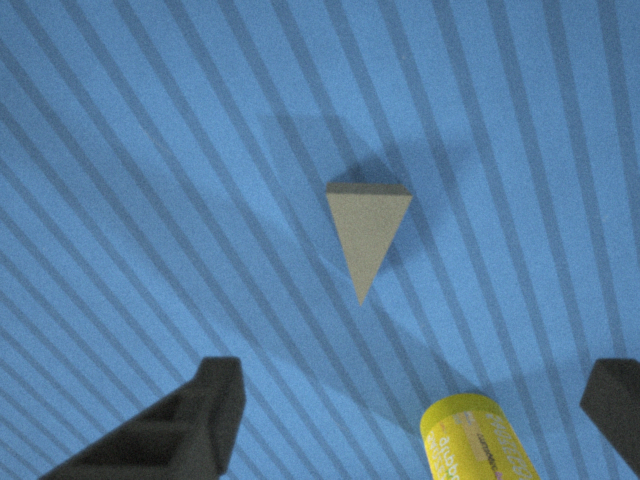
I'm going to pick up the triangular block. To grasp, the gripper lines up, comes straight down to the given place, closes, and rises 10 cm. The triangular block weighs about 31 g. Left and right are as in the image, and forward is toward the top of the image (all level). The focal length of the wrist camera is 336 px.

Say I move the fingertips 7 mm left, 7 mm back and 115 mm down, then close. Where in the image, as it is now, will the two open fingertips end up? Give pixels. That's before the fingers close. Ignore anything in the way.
(282, 230) and (421, 229)

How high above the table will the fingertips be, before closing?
12 mm

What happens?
It's held firmly, and lifts cleanly.
